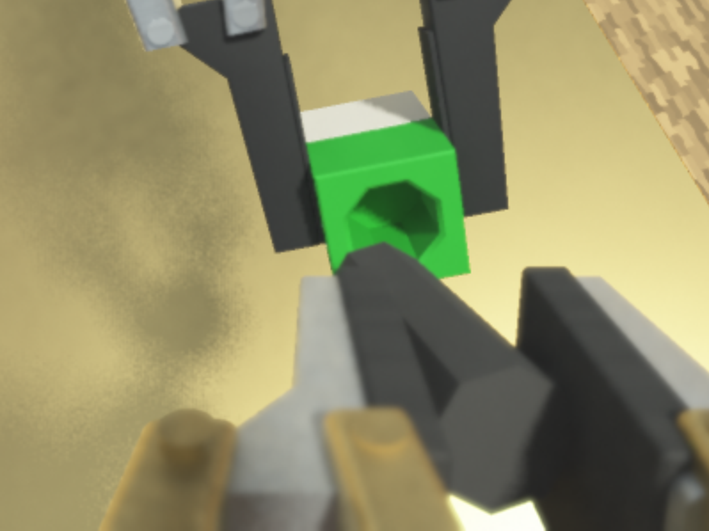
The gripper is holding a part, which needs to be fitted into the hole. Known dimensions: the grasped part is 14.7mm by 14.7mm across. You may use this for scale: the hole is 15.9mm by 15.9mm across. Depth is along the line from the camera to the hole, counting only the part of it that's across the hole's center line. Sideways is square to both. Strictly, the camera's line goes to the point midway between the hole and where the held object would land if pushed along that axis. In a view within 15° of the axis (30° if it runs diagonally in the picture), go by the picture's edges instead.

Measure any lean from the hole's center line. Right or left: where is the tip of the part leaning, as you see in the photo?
left
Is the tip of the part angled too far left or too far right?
Too far left
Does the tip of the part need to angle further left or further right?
Further right
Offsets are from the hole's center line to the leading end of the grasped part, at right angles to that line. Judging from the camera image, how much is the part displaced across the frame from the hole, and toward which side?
6.4 mm toward the left
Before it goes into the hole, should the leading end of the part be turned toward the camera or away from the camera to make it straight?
toward
